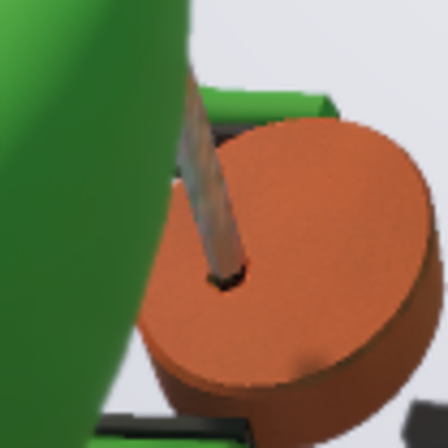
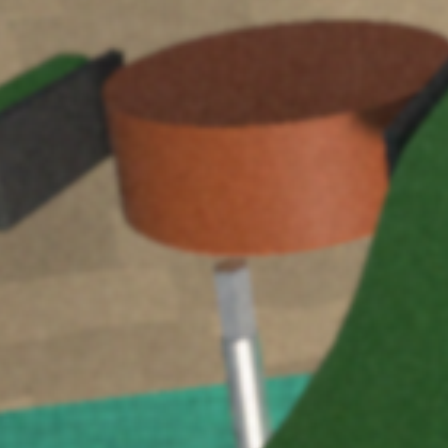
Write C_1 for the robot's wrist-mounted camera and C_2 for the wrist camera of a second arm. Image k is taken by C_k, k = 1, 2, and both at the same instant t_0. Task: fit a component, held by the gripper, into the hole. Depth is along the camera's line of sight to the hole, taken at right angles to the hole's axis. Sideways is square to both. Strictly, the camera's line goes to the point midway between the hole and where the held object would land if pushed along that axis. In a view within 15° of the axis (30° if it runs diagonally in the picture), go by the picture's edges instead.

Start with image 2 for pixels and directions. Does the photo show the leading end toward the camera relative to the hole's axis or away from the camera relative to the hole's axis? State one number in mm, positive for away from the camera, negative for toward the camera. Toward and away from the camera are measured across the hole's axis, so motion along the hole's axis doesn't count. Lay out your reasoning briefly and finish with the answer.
Image 2: leading end at (230, 264), hole at (246, 205)
Image 1: leading end at (228, 264), hole at (229, 272)
Let g be the gap along the axis, d the offset away from image 2's camera, and s the offset to the right in image 2
s ≈ -2.6 mm
In image 2 it looks 7.1 mm out along the axis: 0.91 g - 0.41 d = 7.1
In image 1 it looks 0.2 mm across the axis (right is positive): 0.53 d + 0.85 s = 0.2
Solving: g = 9.9 mm, d = 4.5 mm
Final answer: 4.5

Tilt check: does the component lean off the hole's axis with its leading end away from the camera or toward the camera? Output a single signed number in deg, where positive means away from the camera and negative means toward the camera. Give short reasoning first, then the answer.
Leading end at (230, 264)
20 mm back along its center line: (248, 399)
If it were straight, that would be at (248, 399)
The difference has a component of 0.2 px away from the camera
At about 4.15 px/mm, that's 0.2 / 4.15 = 0.0 mm
Its back end leans asin(0.0 / 20) = 0° that way
Final answer: 0

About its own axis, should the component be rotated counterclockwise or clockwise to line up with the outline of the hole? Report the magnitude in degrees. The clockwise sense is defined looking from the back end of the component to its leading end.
Can't tell exactly from this view: probably between 27° clockwise and 7° counterclockwise. A closer look or another angle would help.
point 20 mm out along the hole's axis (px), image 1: (203, 185)
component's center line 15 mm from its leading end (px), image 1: (208, 196)
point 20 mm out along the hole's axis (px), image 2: (264, 347)
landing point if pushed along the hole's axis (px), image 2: (221, 194)
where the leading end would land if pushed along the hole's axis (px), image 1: (240, 304)

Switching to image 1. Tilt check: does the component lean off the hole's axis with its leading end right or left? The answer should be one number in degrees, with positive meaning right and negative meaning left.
0
